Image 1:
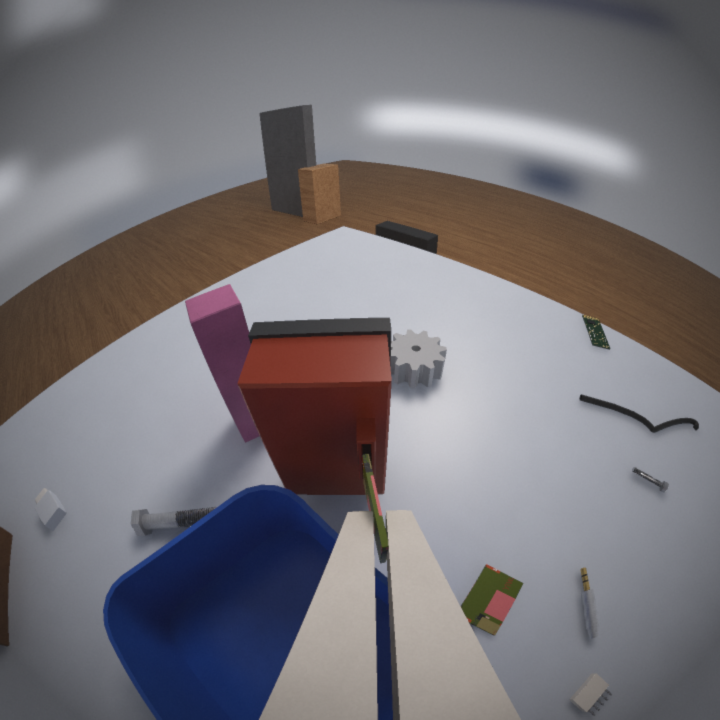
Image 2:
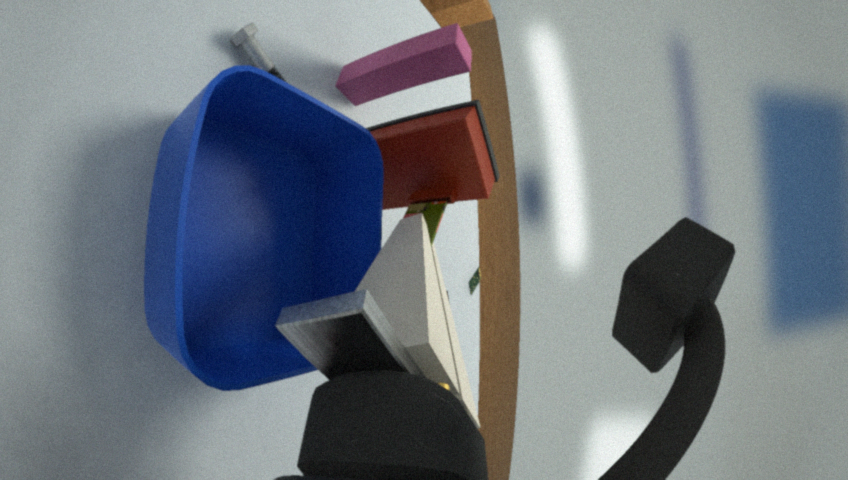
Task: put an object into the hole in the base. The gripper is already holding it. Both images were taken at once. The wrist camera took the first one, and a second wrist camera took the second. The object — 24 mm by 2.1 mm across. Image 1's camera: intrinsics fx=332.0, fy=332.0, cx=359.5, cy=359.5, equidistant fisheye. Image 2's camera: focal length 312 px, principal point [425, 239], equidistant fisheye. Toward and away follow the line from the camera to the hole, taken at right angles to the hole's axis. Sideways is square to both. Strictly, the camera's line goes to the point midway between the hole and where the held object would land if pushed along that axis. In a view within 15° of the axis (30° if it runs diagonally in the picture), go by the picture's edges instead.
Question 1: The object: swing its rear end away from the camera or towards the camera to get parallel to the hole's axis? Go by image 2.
towards

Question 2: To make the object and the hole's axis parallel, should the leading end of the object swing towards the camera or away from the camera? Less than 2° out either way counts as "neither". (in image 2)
away

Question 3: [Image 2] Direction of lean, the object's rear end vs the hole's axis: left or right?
right

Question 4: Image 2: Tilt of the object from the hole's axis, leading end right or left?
left

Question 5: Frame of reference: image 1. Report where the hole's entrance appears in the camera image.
[366, 462]

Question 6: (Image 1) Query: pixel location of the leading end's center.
[365, 470]

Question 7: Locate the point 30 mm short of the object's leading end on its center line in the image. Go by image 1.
[383, 550]

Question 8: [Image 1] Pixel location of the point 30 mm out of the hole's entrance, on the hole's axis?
[368, 542]

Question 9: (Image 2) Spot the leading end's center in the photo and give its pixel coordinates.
[427, 204]

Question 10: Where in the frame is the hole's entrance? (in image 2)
[430, 201]

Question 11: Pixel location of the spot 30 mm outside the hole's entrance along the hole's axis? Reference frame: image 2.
[411, 233]

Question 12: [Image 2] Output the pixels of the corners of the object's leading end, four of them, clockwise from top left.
[409, 204], [446, 200], [447, 203], [410, 207]

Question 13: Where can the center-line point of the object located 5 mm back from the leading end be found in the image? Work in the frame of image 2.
[425, 210]

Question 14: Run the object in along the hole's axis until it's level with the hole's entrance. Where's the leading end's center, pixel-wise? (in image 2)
[429, 201]

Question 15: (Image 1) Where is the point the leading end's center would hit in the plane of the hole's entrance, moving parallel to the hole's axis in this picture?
[365, 463]

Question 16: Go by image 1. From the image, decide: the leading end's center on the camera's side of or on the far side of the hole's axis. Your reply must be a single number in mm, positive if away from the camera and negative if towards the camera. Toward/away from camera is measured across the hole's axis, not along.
0.3
